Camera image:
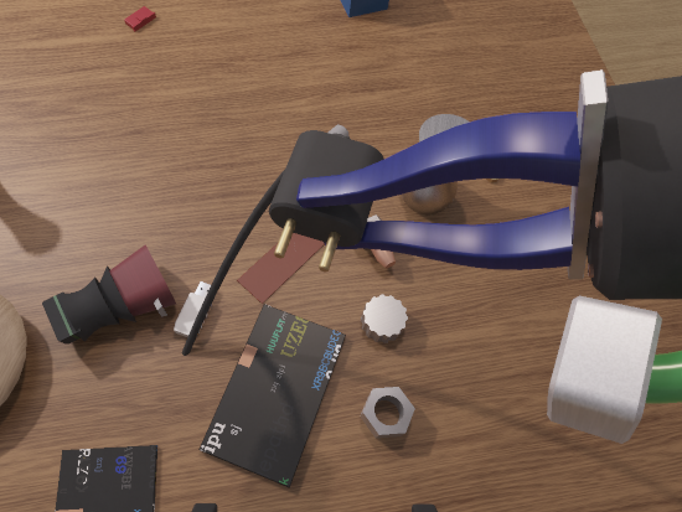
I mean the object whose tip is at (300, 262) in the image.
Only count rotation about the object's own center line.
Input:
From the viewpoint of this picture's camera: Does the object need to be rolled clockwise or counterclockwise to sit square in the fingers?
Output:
Counterclockwise
